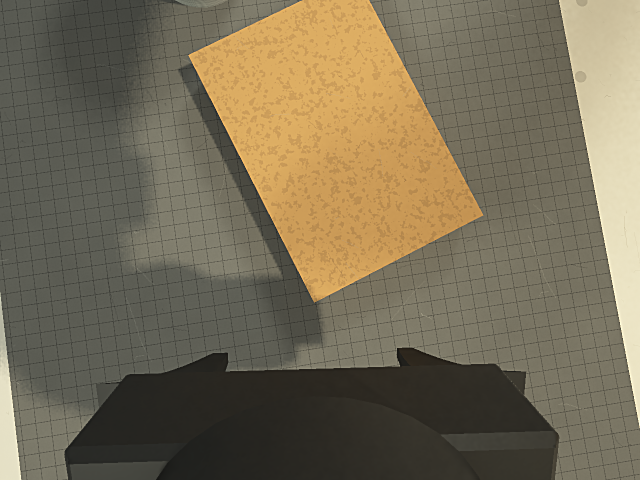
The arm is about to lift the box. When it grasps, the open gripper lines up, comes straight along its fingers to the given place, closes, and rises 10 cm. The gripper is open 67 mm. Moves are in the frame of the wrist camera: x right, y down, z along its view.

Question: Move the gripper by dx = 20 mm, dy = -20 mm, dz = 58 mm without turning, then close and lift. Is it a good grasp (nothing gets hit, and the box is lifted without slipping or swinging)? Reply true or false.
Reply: false

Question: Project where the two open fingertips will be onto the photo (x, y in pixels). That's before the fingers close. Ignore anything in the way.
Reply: (290, 289) and (416, 286)

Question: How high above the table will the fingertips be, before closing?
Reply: 32 mm
